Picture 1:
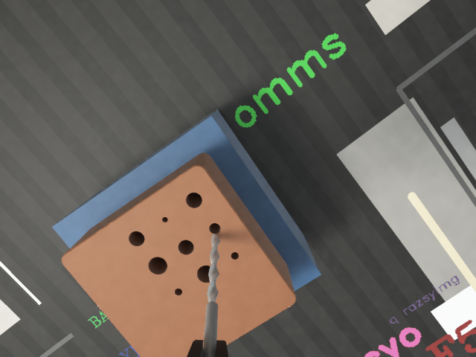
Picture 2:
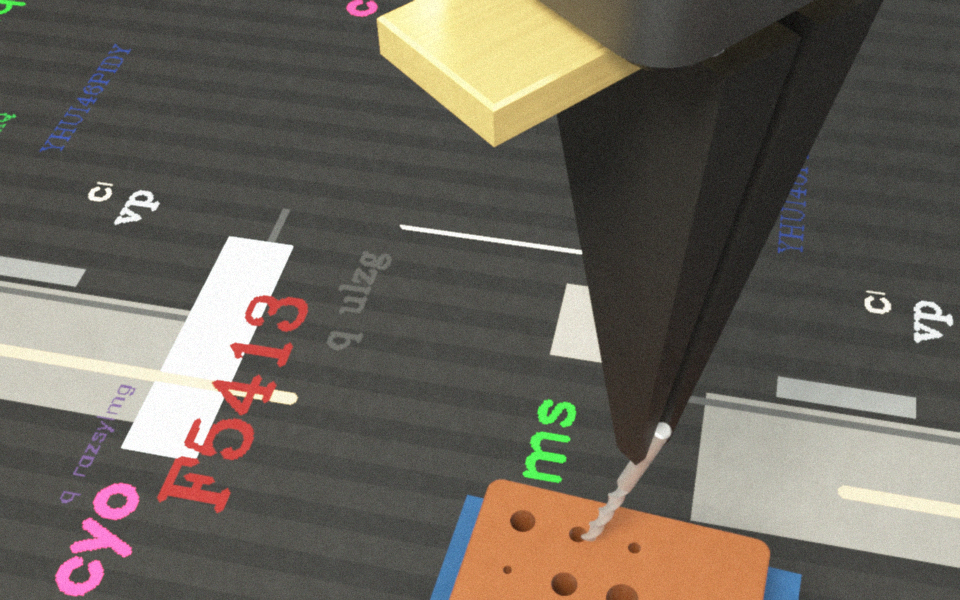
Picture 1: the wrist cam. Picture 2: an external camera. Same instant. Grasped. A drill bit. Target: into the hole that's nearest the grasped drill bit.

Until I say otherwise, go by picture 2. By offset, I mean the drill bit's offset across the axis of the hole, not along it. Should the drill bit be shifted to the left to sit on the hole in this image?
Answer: Yes
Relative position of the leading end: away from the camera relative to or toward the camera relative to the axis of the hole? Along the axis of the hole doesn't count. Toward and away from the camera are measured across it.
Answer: toward
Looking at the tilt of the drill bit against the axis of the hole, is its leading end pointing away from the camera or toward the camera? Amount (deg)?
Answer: away, 10°
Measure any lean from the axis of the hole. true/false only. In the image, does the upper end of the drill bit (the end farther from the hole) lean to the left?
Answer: false
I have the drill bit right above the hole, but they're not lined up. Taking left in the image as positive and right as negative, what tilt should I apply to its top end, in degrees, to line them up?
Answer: 11°
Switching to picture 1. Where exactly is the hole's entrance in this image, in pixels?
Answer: [214, 228]
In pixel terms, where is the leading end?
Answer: [216, 237]
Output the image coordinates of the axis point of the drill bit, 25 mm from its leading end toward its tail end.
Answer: [213, 282]
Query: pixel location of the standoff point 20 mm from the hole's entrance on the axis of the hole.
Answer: [211, 248]
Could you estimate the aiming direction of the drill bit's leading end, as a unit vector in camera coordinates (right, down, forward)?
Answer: [-0.01, -0.47, 0.88]
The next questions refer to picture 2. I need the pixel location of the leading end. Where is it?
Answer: [588, 537]
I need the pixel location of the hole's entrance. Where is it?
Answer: [578, 534]
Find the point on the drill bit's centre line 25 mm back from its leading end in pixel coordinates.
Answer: [614, 500]
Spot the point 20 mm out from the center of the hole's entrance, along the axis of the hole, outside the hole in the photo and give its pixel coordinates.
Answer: [580, 488]
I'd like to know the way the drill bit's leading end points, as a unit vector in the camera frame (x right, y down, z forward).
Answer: [-0.15, 0.50, 0.86]
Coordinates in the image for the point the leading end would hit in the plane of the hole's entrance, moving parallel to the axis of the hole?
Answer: [588, 541]
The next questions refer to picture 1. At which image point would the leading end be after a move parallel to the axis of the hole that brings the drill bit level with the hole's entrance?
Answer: [216, 235]
